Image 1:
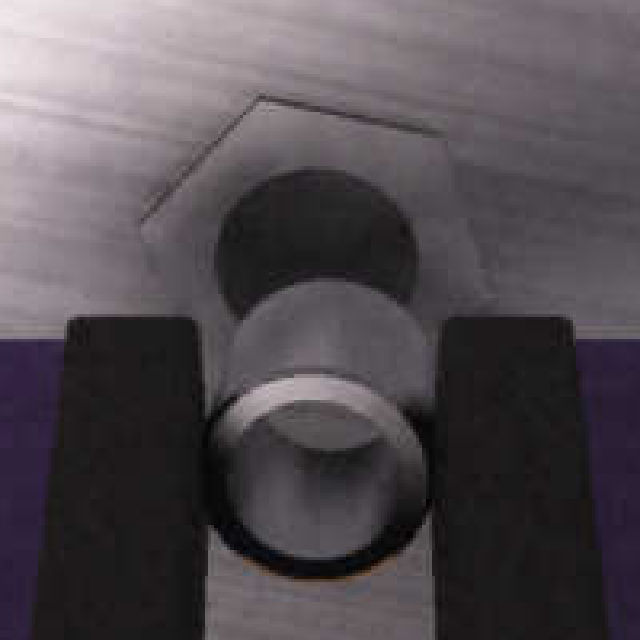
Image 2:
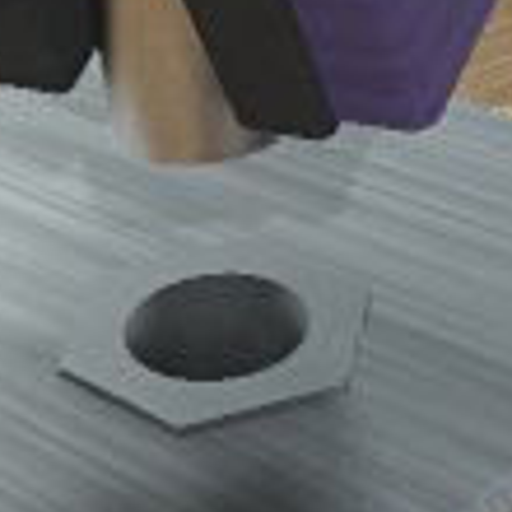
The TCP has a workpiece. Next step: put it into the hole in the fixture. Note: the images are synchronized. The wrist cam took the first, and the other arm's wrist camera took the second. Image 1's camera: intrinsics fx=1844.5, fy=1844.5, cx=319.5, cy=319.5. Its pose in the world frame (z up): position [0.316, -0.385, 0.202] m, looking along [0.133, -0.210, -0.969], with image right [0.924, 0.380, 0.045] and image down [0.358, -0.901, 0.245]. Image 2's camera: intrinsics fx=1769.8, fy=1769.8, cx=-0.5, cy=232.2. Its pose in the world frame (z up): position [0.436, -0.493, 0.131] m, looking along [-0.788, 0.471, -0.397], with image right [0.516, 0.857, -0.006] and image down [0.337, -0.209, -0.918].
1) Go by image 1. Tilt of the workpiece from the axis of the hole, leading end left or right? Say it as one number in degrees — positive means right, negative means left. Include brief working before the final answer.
Leading end at [330, 380]
10 mm back along its center line: [320, 441]
If it were straight, that would be at [331, 455]
The difference has a component of 10.6 px left
At about 16.35 px/mm, that's 10.6 / 16.35 = 0.6 mm
Its tail end leans asin(0.6 / 10) = 3° that way, so its leading end points right
So: +3
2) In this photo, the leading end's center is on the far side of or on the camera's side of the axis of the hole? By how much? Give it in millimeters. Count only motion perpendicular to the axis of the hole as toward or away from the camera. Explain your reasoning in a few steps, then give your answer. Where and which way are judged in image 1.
Image 1: leading end at [330, 380], hole at [316, 263]
Image 2: leading end at [202, 129], hole at [215, 325]
Let g be the gap along the axis, d the offset away from image 1's camera, and s the offset to the right in image 1
s ≈ 0.9 mm
In image 1 it looks 7.7 mm out along the axis: 0.41 g + 0.91 d - 0.01 s = 7.7
In image 2 it looks 15.0 mm out along the axis: 0.82 g - 0.48 d - 0.31 s = 15.0
Solving: g = 18.7 mm, d = 0.1 mm
So: Far side, 0.1 mm
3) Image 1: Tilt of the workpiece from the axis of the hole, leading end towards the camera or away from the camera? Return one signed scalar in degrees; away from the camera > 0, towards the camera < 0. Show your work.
Leading end at [330, 380]
10 mm back along its center line: [320, 441]
If it were straight, that would be at [331, 455]
The difference has a component of 14.0 px towards the camera
At about 14.21 px/mm, that's 14.0 / 14.21 = 1.0 mm
Its tail end leans asin(1.0 / 10) = 6° that way, so its leading end points away from the camera
So: +6
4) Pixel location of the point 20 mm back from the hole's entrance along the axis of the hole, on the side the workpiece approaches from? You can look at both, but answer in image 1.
[316, 388]
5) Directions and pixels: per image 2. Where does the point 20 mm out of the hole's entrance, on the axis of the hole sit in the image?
[190, 112]
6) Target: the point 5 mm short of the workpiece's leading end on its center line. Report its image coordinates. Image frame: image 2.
[194, 68]
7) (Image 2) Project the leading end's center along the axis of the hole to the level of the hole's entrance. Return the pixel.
[225, 327]
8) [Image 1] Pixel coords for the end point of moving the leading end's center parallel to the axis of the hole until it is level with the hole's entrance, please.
[329, 264]
